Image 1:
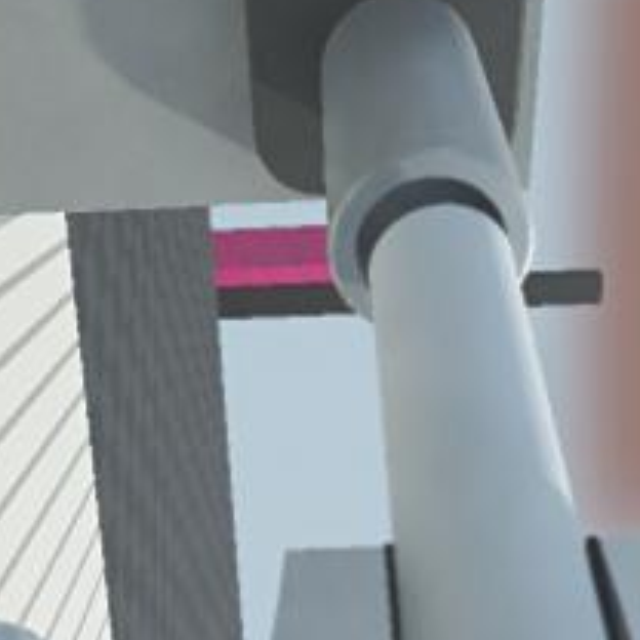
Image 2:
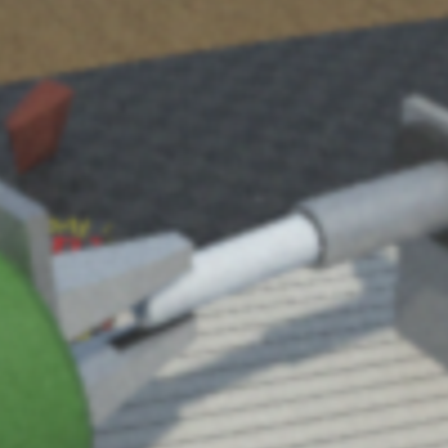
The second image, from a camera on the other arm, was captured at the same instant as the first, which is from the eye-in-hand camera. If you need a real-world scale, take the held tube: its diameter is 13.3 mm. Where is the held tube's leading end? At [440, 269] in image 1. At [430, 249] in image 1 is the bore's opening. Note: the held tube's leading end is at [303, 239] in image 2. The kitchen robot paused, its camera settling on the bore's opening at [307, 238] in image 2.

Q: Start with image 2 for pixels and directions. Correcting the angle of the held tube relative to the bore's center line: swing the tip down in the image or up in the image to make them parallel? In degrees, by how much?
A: down, 2.5°
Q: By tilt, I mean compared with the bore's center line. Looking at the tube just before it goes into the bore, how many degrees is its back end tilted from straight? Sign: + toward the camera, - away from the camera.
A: +3.8°
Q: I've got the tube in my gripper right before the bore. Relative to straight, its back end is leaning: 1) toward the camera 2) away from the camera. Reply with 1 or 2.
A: 1
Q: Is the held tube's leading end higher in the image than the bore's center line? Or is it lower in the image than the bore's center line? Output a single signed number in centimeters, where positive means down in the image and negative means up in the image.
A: 0.00
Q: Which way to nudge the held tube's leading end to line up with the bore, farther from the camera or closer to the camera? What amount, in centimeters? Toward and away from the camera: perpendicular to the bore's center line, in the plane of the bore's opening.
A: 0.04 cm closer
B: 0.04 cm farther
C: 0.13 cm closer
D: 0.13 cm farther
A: D
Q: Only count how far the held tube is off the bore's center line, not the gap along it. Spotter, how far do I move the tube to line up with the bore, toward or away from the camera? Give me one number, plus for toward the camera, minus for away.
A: -1.3 mm
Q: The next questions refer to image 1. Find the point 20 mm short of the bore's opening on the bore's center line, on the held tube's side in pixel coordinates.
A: [451, 359]
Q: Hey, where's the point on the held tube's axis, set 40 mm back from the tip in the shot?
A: [490, 574]
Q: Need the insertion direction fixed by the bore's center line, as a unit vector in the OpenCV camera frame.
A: [0.01, -0.64, 0.77]
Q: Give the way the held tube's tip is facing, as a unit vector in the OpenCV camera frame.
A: [0.01, -0.70, 0.72]
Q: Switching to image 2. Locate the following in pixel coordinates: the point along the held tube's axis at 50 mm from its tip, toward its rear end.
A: [147, 300]
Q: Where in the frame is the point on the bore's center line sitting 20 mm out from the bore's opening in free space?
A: [245, 258]
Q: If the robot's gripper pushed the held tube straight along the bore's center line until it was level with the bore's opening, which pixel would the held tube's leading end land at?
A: [310, 237]
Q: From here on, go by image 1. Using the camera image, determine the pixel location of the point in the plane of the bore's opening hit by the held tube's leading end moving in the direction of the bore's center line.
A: [438, 259]
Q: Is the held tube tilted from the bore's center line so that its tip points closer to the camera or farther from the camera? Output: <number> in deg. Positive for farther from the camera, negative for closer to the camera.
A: -4.5
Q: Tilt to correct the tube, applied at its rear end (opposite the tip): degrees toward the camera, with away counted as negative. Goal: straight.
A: 4.5°
